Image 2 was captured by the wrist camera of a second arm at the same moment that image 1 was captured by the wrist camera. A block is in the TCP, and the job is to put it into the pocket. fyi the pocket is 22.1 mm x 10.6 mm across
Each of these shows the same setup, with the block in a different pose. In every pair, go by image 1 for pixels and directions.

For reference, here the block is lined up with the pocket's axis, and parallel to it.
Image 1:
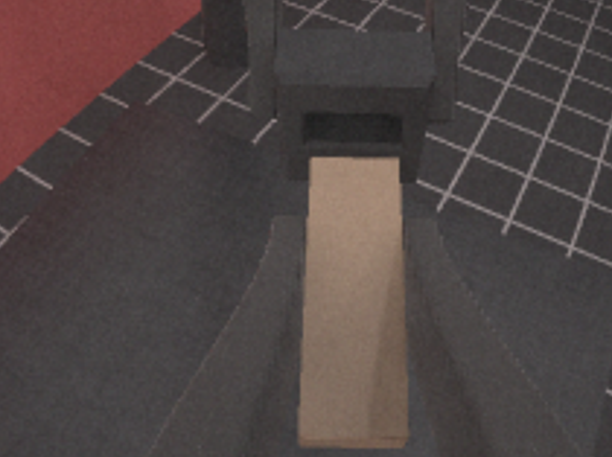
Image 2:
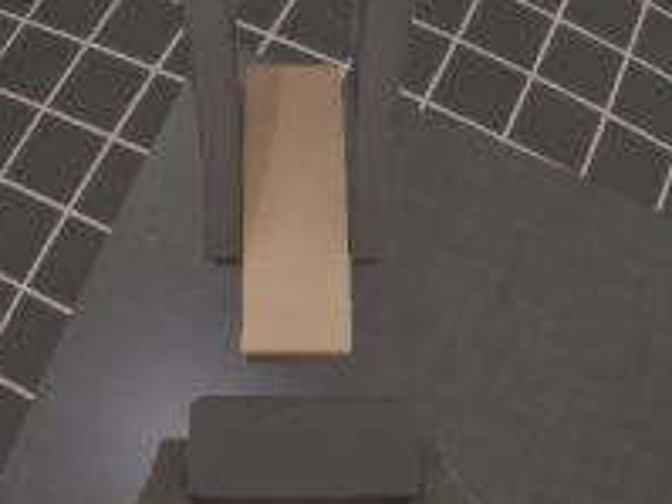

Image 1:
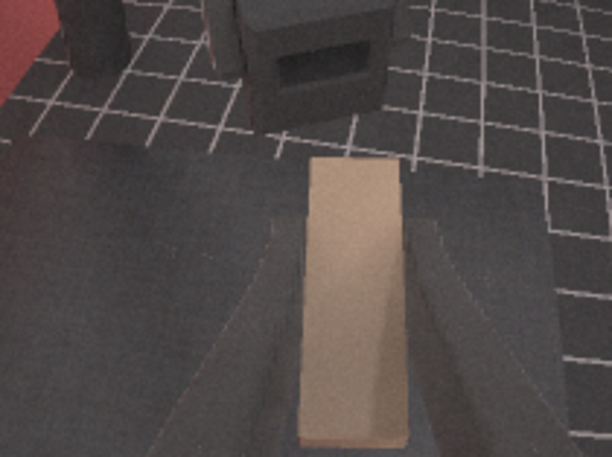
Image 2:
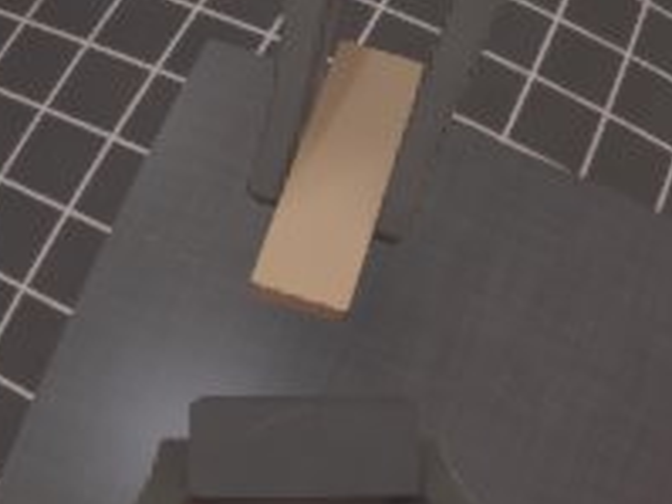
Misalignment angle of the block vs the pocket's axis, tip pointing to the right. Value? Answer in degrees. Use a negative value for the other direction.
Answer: 17
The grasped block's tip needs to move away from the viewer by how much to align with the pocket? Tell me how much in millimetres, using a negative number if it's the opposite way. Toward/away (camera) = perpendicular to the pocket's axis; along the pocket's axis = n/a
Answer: -7.6
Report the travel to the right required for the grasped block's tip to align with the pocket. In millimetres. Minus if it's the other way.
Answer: 2.8

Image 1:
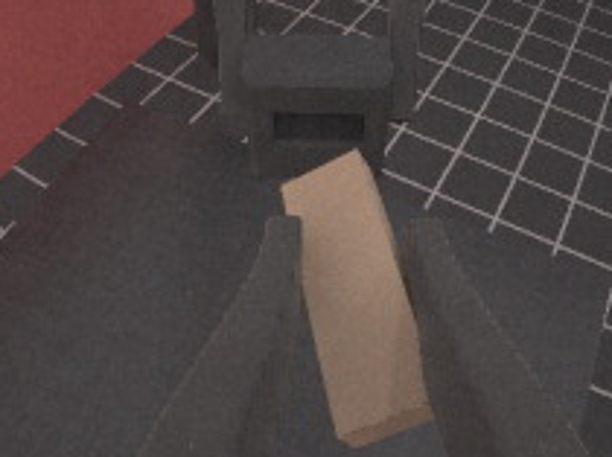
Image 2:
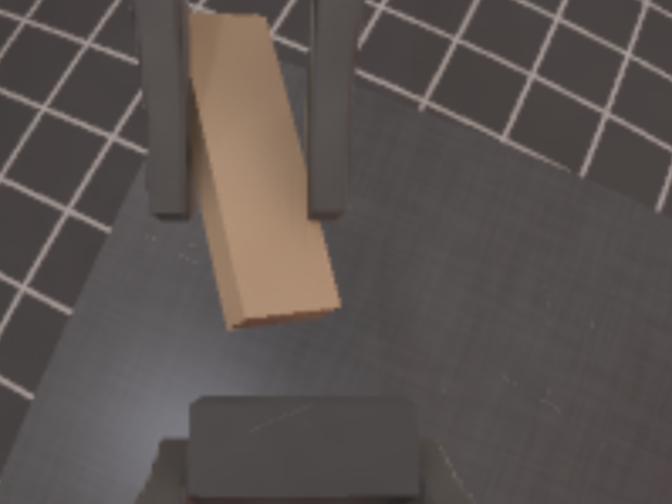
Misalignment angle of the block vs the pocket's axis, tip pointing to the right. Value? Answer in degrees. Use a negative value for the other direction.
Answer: -13
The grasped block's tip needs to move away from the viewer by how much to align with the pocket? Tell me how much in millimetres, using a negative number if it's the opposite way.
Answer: 3.8
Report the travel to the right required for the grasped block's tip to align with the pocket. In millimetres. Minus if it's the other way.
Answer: -2.0

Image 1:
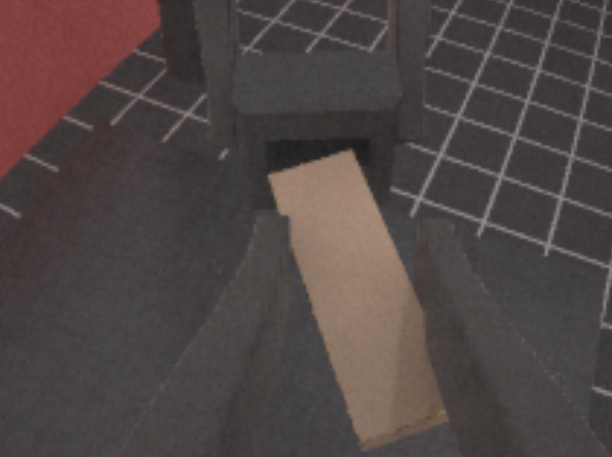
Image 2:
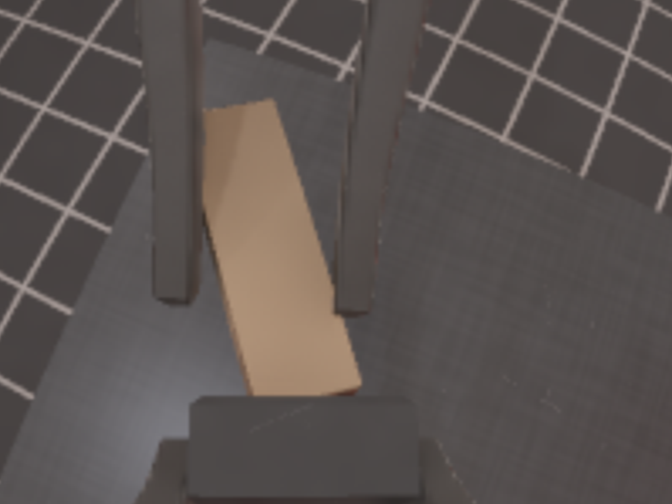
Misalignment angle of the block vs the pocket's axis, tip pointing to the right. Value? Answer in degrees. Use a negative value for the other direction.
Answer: -15
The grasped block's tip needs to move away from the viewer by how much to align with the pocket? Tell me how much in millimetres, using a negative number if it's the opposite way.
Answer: -1.7
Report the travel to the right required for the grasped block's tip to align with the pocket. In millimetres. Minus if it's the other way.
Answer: 2.0
